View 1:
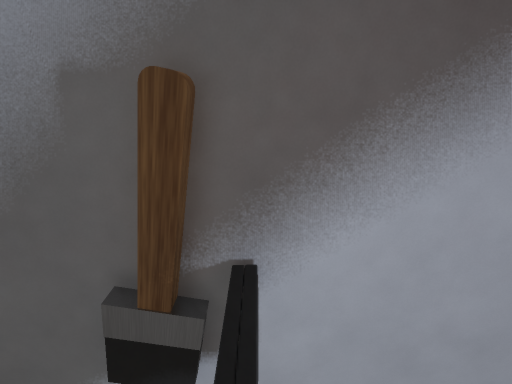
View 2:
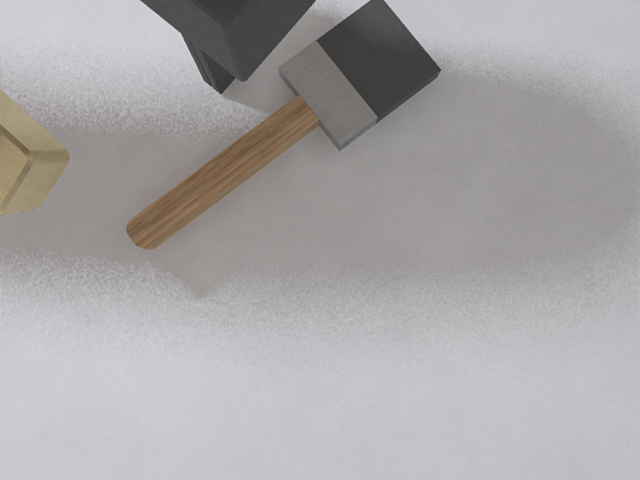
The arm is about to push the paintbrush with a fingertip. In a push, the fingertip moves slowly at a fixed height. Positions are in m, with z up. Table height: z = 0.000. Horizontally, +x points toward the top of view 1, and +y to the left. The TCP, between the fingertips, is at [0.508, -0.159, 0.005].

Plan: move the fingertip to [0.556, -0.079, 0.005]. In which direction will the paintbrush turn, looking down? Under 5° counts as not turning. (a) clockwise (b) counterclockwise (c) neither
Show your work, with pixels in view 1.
The push goes from [245, 279] to [74, 200].
In view 1, it goes mostly left.
The center of mass is at [158, 300].
The push's line passes above the center of mass.
Pushing left, above the center of mass, turns it counterclockwise.
Answer: b
